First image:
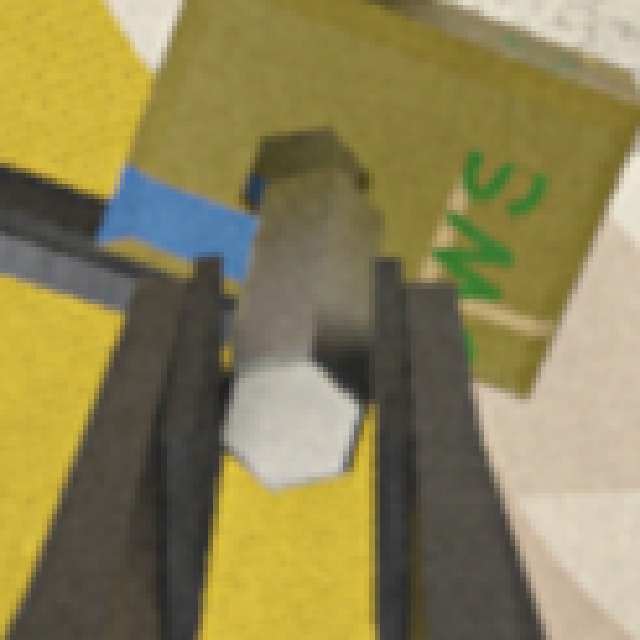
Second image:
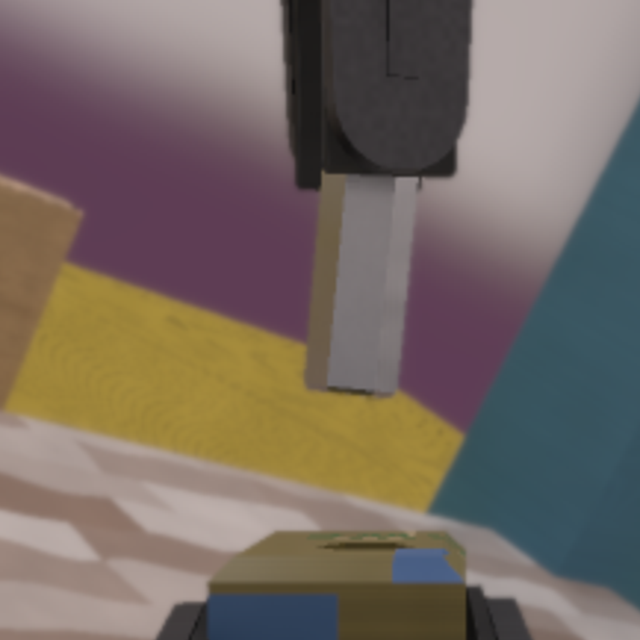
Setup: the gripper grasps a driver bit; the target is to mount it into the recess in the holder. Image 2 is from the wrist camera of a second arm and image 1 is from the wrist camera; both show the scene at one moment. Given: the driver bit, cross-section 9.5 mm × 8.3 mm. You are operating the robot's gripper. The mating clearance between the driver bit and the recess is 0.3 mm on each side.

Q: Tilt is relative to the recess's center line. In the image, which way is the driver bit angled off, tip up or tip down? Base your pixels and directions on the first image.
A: Tip up

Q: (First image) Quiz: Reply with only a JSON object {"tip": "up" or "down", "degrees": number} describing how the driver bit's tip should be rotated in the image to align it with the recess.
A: {"tip": "down", "degrees": 5.6}

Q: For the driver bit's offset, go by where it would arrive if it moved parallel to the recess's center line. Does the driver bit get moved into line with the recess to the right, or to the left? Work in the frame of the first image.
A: left

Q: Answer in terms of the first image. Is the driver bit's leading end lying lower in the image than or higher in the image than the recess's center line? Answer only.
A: higher

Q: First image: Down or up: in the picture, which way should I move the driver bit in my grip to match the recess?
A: down

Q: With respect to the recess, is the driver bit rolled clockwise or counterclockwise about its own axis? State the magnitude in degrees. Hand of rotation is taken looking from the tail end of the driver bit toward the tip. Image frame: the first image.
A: counterclockwise, 5.7°

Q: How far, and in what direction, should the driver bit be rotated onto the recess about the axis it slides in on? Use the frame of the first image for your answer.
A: 5.7 degrees clockwise
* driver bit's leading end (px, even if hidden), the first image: (318, 228)
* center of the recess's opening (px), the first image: (305, 189)
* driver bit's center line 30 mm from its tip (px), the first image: (291, 417)
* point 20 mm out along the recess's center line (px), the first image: (300, 265)
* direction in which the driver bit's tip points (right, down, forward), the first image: [0.02, -0.43, 0.90]
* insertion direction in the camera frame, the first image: [-0.01, -0.34, 0.94]
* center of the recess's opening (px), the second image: (365, 546)
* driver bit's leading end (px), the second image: (349, 394)
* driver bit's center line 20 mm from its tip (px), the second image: (368, 190)
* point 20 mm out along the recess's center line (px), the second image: (364, 347)
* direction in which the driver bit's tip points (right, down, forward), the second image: [-0.10, 0.98, 0.17]
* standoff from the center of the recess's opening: 15.3 mm
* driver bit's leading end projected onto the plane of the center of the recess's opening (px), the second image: (350, 545)
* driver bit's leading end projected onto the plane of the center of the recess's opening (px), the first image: (321, 172)
